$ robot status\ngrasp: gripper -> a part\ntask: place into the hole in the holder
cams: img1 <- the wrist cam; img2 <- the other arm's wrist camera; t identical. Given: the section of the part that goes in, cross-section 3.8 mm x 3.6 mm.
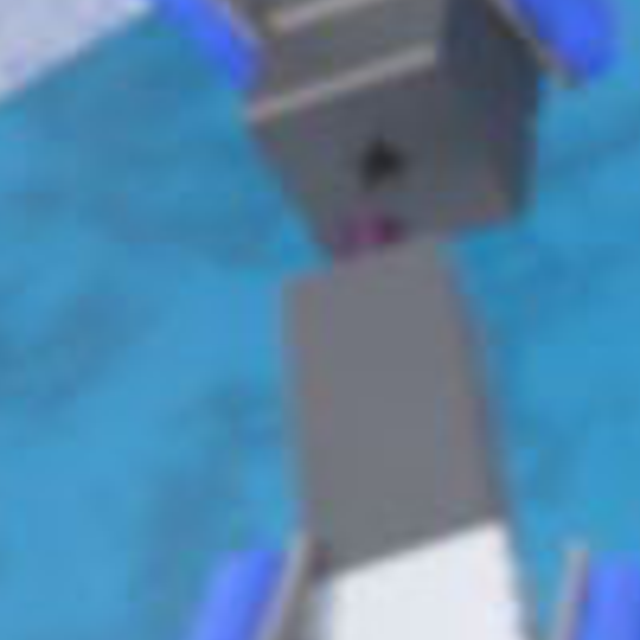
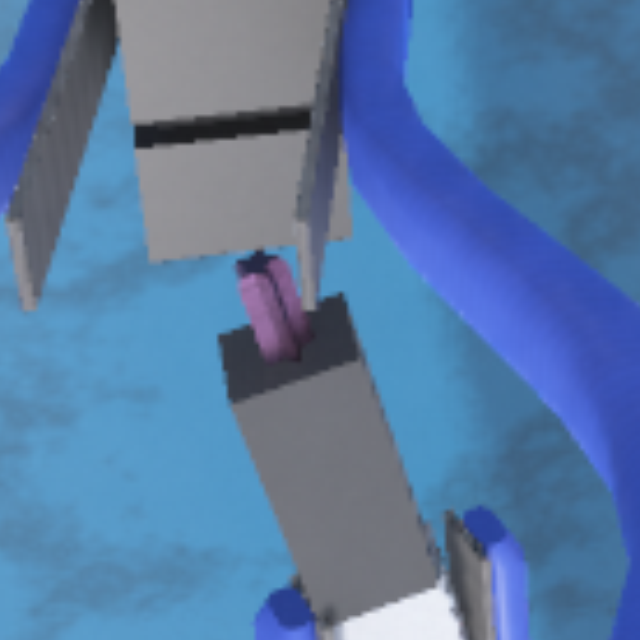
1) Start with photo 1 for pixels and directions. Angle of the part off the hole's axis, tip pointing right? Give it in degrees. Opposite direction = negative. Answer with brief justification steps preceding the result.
Tip at (369, 224)
30 mm back along its center line: (413, 554)
If it were straight, that would be at (294, 569)
The difference has a component of 112.9 px right
At about 20.53 px/mm, that's 112.9 / 20.53 = 5.5 mm
Its rear end leans asin(5.5 / 30) = 11° that way, so its tip points left
=> -11
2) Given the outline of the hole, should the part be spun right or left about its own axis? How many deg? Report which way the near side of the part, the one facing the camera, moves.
left, 6°
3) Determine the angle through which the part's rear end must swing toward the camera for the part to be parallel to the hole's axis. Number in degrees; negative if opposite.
-4
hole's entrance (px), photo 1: (383, 169)
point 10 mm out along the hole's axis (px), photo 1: (362, 266)
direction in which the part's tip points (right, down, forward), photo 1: [-0.19, -0.60, 0.77]
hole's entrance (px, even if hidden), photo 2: (249, 192)
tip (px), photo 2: (256, 263)
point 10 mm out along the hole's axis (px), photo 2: (261, 308)
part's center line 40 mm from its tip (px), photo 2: (392, 624)
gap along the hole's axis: 5.9 mm
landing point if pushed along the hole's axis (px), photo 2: (249, 193)
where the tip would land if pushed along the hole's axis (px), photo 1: (382, 167)
